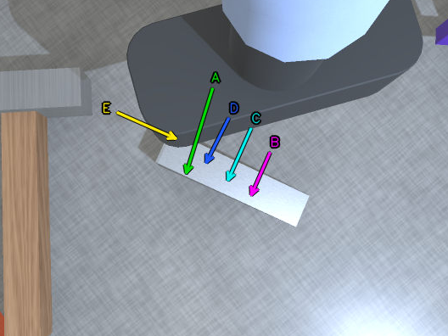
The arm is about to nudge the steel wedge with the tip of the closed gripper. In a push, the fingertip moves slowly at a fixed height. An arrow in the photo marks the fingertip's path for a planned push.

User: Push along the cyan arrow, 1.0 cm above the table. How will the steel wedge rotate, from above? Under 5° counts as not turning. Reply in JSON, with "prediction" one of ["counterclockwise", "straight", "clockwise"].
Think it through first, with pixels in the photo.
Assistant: The push goes from (250, 128) to (228, 179).
In the photo, it goes mostly down.
The center of mass is at (216, 172).
The push's line passes right of the center of mass.
Pushing down, right of the center of mass, turns it clockwise.
Answer: {"prediction": "clockwise"}
